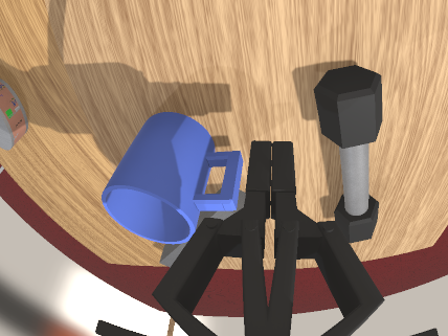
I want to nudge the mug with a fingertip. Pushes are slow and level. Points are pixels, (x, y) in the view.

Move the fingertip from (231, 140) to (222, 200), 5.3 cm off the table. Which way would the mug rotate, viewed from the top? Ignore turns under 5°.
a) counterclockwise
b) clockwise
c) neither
b
